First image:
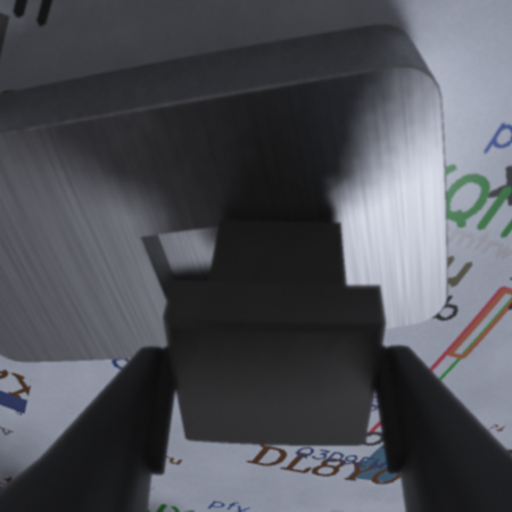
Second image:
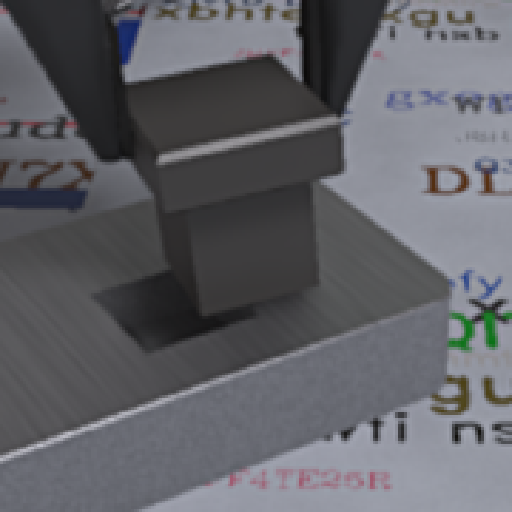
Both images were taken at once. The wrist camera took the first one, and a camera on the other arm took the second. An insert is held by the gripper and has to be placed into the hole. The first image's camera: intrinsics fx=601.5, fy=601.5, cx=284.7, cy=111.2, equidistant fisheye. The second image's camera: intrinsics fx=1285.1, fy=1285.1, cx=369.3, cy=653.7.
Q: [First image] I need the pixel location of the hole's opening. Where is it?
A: (210, 272)
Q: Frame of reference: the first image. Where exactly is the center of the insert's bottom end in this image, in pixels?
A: (280, 267)
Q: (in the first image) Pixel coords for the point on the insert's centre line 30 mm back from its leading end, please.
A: (274, 382)
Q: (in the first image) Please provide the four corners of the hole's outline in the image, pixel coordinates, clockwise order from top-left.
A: (140, 236), (254, 221), (276, 304), (173, 316)
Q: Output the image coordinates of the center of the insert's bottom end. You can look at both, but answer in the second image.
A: (240, 272)
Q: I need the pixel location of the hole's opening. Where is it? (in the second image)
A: (174, 305)
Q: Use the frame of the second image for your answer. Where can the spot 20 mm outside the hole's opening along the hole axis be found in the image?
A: (163, 205)
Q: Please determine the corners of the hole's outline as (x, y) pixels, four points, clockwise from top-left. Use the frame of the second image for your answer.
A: (89, 294), (199, 260), (260, 315), (146, 354)
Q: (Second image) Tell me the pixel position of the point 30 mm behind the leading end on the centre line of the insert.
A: (221, 117)
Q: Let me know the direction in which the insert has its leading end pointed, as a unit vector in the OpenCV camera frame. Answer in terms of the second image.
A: [0.04, 0.69, 0.72]
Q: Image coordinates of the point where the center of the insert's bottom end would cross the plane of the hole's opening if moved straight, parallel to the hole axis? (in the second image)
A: (241, 281)
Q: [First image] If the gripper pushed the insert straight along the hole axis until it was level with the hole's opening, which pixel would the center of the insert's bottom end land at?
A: (280, 261)
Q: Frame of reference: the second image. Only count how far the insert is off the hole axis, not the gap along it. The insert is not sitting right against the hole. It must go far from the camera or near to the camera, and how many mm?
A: Near to the camera, by 7.1 mm.
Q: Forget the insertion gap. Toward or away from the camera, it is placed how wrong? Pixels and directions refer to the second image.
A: Too far away from the camera
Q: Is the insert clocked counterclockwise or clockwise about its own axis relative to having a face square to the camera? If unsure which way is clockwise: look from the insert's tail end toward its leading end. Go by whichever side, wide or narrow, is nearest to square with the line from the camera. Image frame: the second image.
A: counterclockwise
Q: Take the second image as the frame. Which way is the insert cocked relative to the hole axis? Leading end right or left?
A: right
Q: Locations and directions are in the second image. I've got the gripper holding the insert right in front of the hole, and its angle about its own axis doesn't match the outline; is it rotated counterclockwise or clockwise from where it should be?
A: It's rotated 10° clockwise from where it should be.
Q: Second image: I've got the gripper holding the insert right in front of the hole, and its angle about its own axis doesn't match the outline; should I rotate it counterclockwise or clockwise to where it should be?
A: Rotate it 10° counterclockwise.
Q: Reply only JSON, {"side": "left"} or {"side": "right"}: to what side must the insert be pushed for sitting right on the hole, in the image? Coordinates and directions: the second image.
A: {"side": "left"}
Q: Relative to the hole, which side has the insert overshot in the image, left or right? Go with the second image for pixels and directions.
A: Right
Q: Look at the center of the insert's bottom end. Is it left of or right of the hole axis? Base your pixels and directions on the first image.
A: right
